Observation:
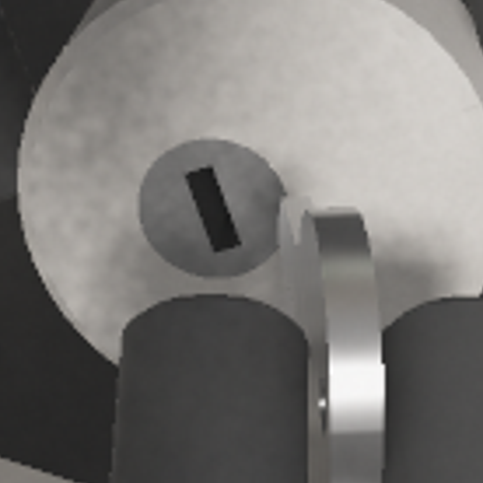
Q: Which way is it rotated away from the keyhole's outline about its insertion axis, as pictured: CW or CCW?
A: CW
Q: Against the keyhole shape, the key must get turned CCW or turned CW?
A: CCW
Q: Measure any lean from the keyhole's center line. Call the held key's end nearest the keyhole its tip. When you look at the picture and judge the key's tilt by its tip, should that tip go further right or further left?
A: The tip should go further right.
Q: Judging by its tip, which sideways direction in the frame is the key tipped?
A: Left
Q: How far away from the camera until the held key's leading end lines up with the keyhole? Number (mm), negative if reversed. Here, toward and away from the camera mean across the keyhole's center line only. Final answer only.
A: +2.7
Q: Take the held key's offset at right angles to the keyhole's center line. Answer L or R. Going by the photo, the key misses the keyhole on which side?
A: R
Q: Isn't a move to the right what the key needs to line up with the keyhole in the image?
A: No
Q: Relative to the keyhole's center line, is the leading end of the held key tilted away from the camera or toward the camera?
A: Away
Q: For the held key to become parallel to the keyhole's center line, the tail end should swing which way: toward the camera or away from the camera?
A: Away
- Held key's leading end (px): [292, 231]
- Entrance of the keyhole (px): [213, 209]
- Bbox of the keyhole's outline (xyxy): [183, 165, 242, 253]
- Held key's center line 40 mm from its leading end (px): [351, 412]
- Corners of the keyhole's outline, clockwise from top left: [183, 173], [212, 165], [242, 245], [214, 253]
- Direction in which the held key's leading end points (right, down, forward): [-0.13, -0.38, 0.92]
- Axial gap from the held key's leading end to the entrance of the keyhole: 6.1 mm
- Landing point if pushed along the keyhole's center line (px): [298, 203]
